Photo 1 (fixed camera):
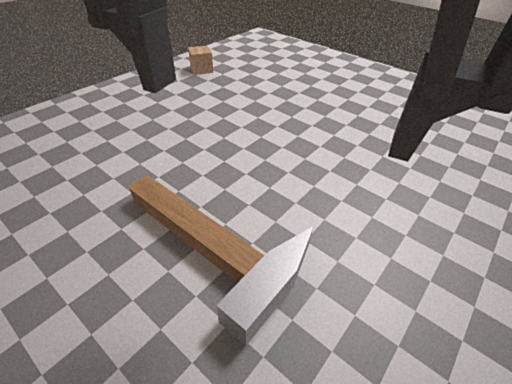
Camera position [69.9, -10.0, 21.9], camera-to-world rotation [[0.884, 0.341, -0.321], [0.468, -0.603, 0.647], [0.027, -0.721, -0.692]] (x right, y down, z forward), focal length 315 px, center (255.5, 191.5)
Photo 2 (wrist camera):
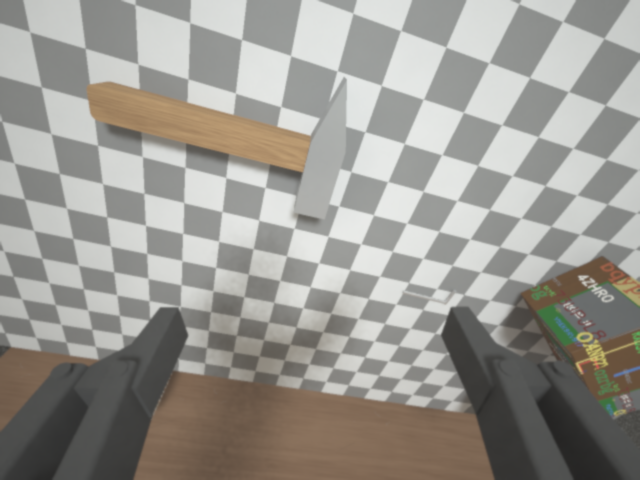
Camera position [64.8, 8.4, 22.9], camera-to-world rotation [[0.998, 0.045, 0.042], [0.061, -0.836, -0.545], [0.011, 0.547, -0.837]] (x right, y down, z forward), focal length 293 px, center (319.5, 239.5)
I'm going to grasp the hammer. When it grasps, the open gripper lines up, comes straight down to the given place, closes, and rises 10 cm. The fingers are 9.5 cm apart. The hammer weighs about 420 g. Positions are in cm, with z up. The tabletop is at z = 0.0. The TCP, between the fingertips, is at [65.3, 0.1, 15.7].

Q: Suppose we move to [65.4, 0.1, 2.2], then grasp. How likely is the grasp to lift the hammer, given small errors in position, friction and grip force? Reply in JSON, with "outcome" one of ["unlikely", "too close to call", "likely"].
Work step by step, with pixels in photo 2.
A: Open fingertips: [254, 181] and [381, 182]
Their height above the table: 2.2 cm
Way in: clear.
The fingers overlap it by 0.3 cm from their tips.
Width at the pads: 2.9 cm
Once gripped, the pads press on it about 5° from head-on.
Weight: about 420 g
Center of mass: [312, 160], 1.4 cm horizontally from the middle of where it's gripped
The pads can hold that.
Answer: {"outcome": "likely"}

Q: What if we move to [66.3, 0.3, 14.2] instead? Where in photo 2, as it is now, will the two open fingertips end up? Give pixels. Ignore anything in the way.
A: [222, 291] and [457, 291]

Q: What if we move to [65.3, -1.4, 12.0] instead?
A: [218, 284] and [409, 284]

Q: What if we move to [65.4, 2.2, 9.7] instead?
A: [223, 198] and [415, 199]
